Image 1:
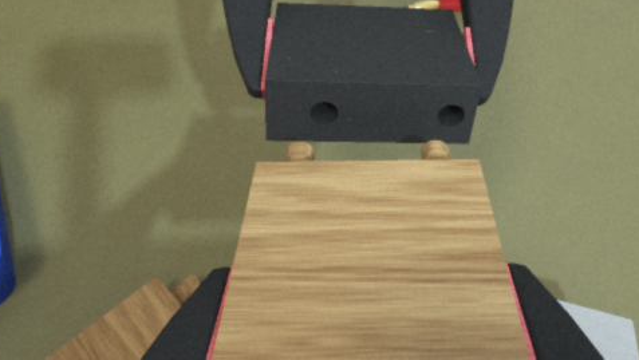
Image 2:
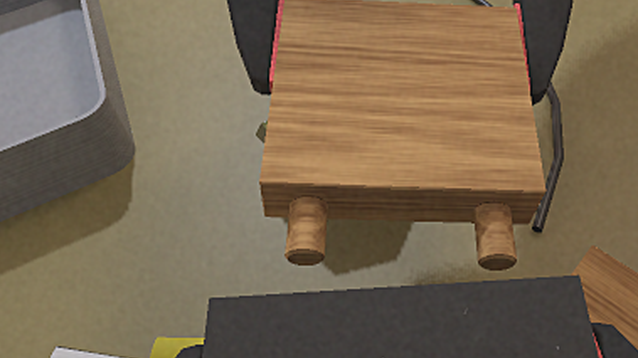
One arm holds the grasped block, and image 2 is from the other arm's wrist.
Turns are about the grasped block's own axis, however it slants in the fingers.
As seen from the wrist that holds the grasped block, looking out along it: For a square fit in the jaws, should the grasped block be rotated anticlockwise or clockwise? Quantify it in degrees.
0°
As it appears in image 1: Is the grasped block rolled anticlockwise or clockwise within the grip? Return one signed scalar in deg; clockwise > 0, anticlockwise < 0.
0
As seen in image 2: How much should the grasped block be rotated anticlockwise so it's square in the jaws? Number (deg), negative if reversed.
0
